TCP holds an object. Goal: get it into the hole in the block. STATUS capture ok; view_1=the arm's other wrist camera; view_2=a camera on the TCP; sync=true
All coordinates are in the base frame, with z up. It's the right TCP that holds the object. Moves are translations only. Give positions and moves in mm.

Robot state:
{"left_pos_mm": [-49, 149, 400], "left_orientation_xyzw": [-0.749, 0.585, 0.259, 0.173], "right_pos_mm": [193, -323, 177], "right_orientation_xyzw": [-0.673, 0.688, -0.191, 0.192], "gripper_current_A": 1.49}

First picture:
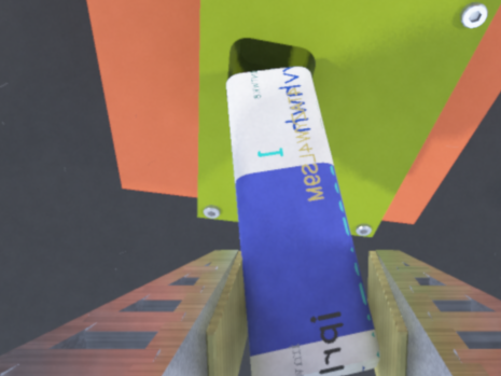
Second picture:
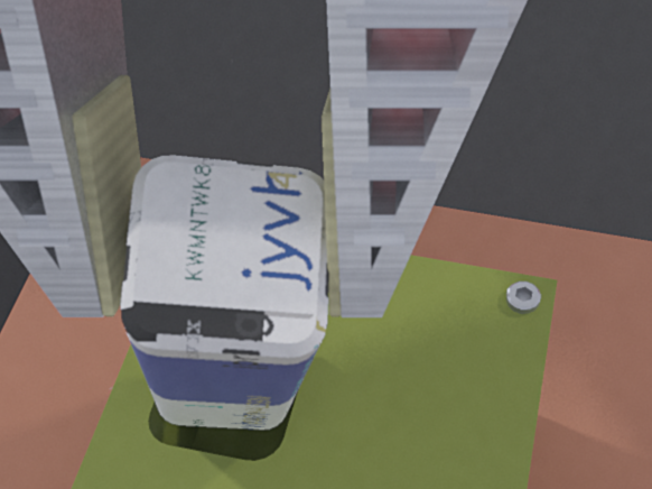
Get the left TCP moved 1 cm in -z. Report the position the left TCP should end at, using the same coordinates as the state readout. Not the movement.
[-49, 149, 390]
